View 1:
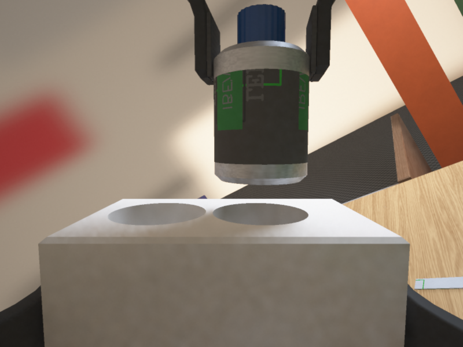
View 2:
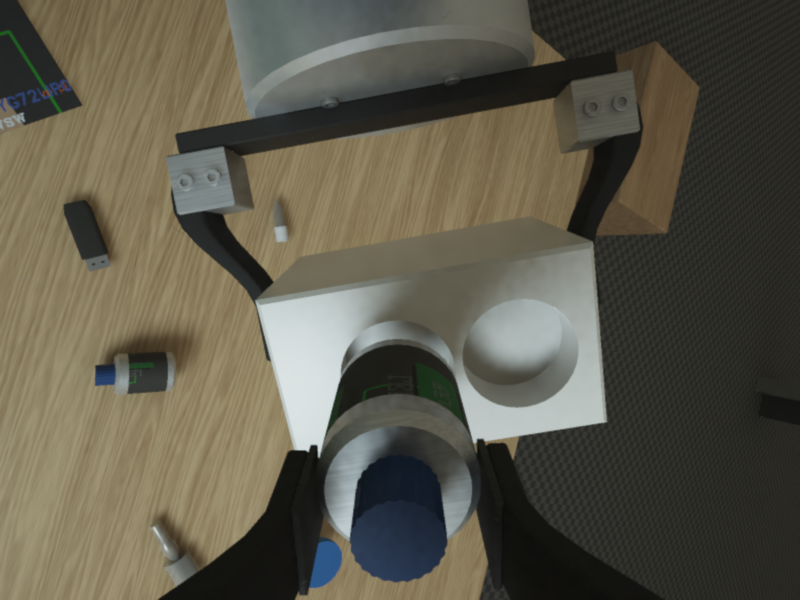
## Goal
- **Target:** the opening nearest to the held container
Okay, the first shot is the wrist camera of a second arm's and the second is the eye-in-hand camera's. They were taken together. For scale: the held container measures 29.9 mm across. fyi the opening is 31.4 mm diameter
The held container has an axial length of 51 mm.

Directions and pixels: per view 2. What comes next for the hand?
It's lined up and straight, so guide it straight in.
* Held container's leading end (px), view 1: (260, 179)
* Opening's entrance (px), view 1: (259, 212)
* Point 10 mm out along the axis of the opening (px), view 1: (260, 182)
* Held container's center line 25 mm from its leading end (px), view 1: (260, 102)
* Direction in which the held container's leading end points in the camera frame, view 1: [0.00, 1.00, 0.09]
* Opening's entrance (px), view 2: (397, 375)
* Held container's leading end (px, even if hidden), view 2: (397, 392)
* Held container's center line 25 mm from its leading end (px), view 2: (398, 446)
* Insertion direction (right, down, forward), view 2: [-0.01, -0.26, 0.97]
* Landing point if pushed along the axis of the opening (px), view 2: (397, 374)
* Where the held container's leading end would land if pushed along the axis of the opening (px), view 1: (259, 212)
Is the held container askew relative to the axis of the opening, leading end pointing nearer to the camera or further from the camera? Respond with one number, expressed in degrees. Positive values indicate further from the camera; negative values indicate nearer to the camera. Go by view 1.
0
